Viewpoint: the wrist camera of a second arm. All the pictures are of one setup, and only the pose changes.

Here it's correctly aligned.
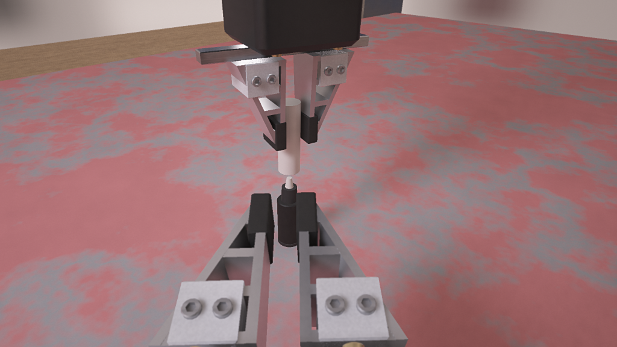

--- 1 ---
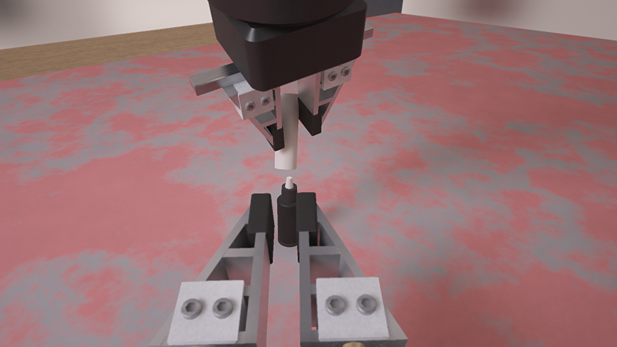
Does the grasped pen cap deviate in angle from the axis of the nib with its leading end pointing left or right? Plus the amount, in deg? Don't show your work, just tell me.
2° left

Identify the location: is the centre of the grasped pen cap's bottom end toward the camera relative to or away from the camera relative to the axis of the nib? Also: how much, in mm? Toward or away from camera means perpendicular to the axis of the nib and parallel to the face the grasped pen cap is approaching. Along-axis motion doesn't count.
4 mm toward

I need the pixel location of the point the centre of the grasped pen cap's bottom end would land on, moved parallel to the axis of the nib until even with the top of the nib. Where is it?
(285, 181)

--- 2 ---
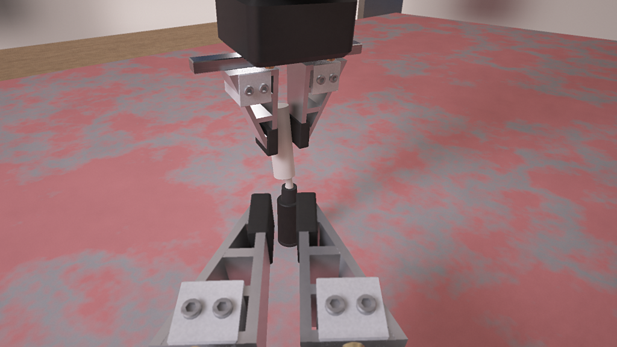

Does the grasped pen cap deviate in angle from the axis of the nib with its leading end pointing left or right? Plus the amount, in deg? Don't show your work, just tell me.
5° right

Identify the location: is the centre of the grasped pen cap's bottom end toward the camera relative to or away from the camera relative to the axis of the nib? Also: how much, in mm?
0 mm

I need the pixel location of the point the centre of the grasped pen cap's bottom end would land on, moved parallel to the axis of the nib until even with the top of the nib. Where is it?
(284, 178)

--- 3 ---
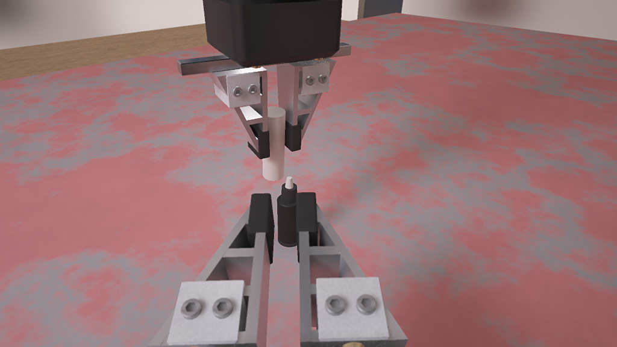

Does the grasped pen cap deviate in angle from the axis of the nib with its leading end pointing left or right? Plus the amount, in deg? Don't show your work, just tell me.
2° left

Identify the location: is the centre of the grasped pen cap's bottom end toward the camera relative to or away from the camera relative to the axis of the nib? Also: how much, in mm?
3 mm away

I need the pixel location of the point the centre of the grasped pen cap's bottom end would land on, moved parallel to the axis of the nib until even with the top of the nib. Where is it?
(273, 175)

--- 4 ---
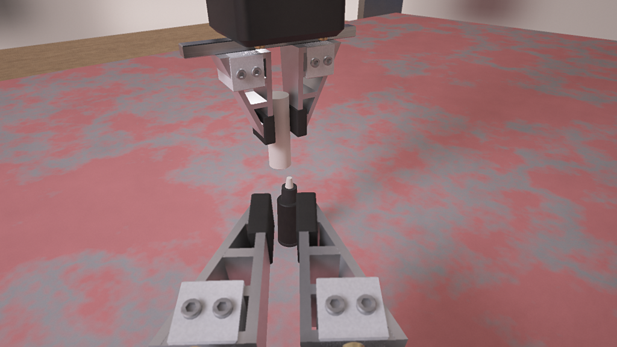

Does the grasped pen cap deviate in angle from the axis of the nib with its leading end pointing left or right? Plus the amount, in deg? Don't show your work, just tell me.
2° right

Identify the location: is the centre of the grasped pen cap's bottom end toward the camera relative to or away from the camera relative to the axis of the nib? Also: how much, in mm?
1 mm away

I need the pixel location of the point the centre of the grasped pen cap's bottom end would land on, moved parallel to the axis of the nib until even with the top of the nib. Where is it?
(280, 177)

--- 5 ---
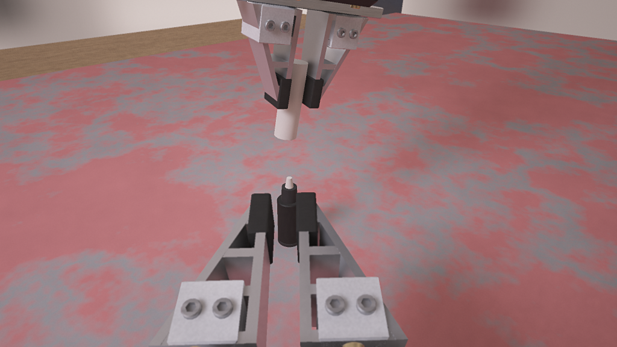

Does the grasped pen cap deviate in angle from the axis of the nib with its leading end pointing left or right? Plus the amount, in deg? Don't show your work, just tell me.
8° left

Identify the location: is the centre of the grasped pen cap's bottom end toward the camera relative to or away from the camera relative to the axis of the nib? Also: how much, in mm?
4 mm away

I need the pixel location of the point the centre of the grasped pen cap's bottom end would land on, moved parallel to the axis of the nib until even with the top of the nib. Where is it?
(285, 174)

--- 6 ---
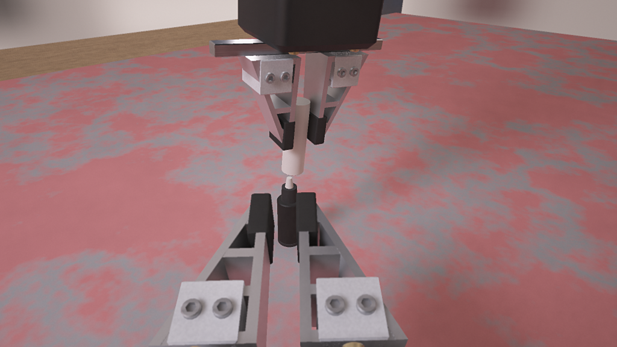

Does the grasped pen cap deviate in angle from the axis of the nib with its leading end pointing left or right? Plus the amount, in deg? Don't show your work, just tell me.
4° left

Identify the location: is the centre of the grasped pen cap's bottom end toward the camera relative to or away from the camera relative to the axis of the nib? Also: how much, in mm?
4 mm toward

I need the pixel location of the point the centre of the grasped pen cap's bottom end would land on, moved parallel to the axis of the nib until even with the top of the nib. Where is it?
(292, 180)

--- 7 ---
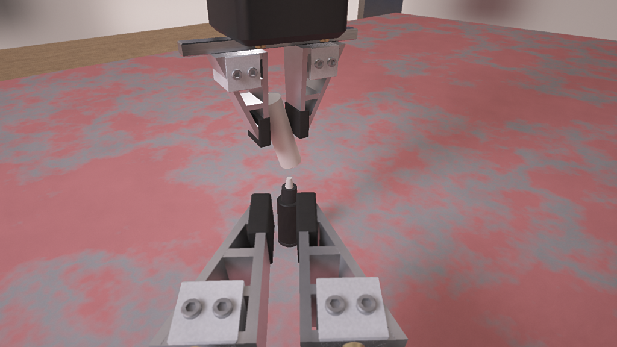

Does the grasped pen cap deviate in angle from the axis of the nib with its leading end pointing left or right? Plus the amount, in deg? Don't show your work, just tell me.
16° right

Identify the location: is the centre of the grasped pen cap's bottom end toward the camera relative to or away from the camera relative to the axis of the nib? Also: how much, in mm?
1 mm away

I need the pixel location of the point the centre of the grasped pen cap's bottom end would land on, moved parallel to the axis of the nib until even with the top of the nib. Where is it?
(290, 176)
